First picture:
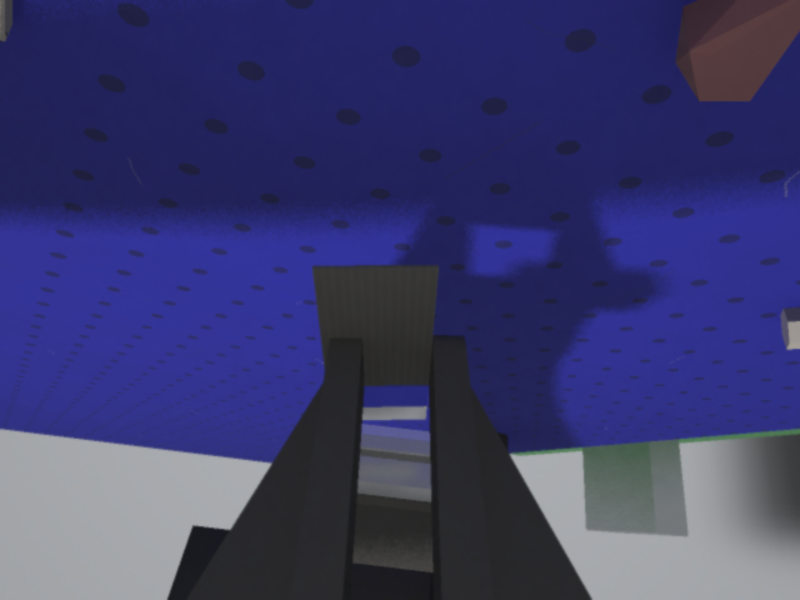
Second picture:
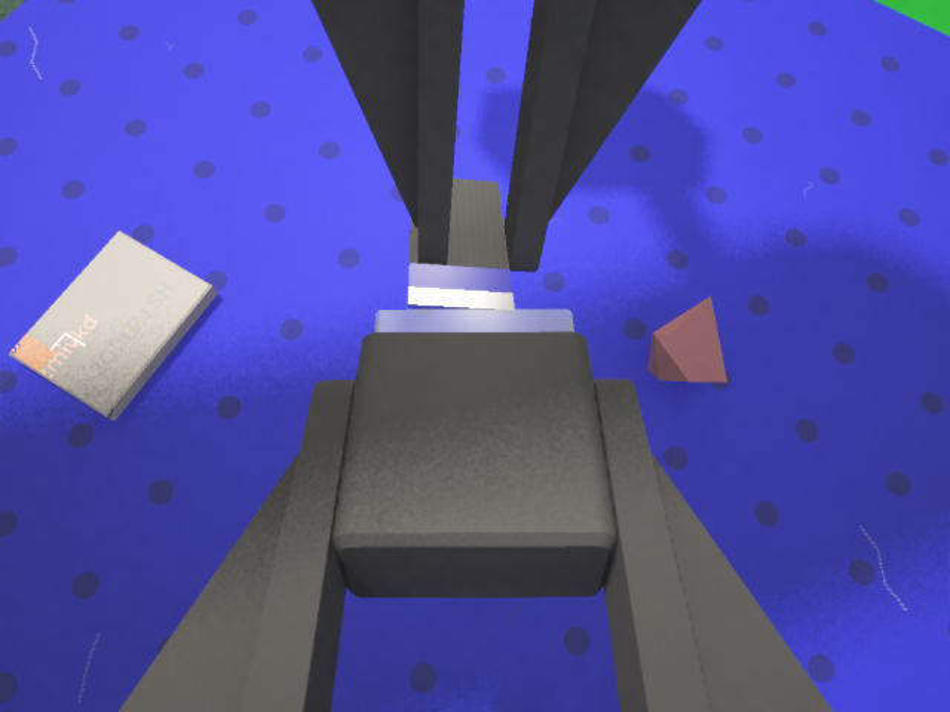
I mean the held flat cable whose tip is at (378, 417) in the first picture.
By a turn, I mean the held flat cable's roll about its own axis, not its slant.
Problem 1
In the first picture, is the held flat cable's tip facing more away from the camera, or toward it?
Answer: Away
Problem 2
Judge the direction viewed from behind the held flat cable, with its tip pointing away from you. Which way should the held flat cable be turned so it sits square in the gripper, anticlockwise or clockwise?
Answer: Clockwise
